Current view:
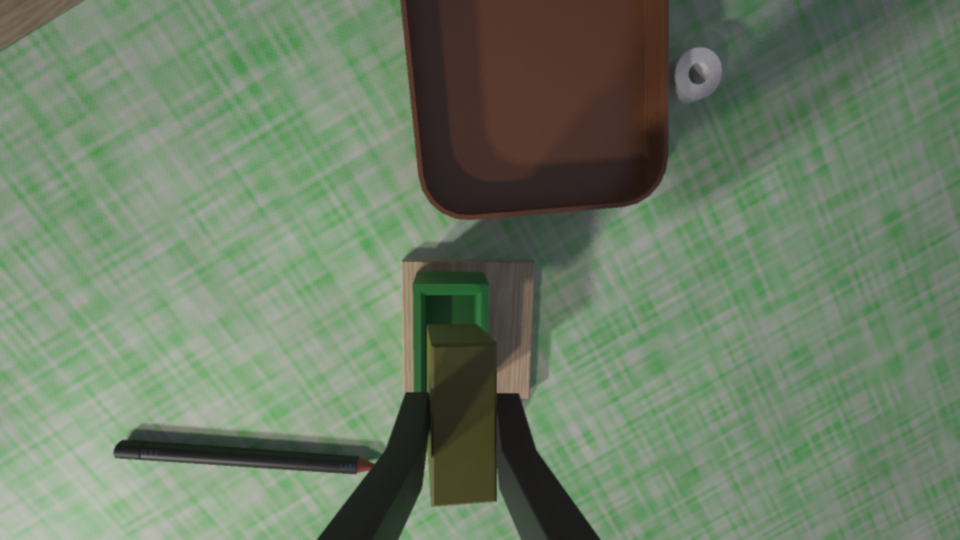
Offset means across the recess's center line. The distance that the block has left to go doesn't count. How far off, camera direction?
2 mm too far from the camera.

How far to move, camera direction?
2 mm toward the camera.

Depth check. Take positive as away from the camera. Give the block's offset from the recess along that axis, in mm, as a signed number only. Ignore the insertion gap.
+2

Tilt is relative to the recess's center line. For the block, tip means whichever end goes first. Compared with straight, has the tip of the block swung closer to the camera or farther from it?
farther

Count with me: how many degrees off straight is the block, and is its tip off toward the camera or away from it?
10 degrees, away from the camera.

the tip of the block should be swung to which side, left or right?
right

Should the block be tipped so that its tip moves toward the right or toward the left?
Its tip should move toward the right.
